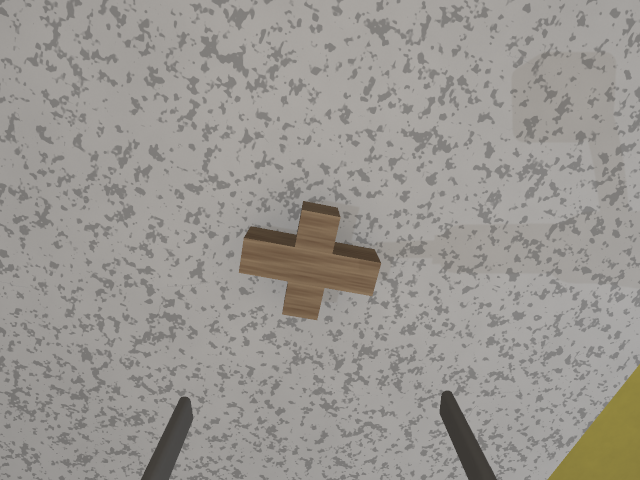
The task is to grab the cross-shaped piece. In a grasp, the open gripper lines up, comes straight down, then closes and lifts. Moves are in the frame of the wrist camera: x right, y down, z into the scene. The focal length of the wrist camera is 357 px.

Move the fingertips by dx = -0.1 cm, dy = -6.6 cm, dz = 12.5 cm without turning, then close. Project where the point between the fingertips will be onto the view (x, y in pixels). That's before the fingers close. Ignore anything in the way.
(316, 216)

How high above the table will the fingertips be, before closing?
0.7 cm

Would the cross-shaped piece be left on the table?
No.

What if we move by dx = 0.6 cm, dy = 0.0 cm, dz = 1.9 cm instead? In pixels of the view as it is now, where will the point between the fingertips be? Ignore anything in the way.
(333, 381)

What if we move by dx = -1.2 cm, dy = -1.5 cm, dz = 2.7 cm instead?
(286, 332)
